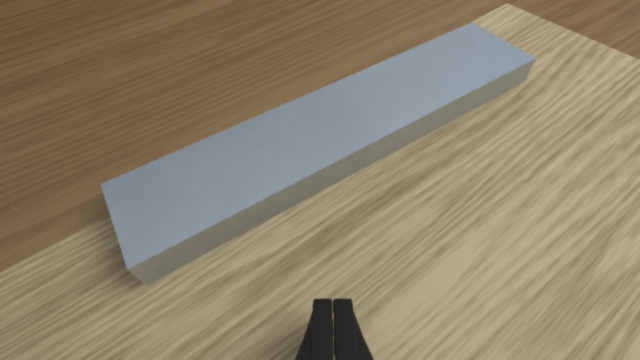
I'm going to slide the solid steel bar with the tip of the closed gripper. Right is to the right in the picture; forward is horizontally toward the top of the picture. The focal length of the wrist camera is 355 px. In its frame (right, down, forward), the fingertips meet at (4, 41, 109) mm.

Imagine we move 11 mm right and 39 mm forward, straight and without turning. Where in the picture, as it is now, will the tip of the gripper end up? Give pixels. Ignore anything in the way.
(359, 207)

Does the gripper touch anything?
No

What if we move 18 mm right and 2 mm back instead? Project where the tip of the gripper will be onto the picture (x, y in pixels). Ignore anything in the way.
(392, 322)
